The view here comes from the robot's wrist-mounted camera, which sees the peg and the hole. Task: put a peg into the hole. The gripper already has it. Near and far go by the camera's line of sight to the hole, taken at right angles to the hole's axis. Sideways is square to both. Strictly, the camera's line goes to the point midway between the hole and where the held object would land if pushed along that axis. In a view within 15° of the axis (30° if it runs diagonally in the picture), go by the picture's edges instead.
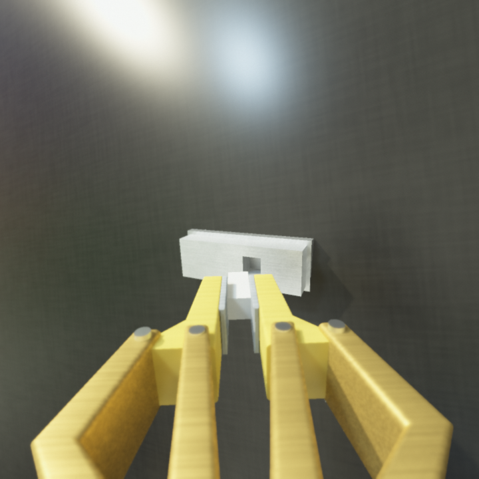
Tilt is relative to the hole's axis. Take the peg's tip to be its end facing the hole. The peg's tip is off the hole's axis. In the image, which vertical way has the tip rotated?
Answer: Up

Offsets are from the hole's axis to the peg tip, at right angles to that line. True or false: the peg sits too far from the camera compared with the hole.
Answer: True

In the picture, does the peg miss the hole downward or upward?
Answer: It misses downward in the picture.

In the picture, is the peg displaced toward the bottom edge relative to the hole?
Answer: Yes

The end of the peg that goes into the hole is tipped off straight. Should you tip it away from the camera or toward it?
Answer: toward

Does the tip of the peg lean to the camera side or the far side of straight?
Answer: It leans to the far side, by 19°.

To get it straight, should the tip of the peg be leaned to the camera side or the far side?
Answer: Lean it 19° to the camera side.
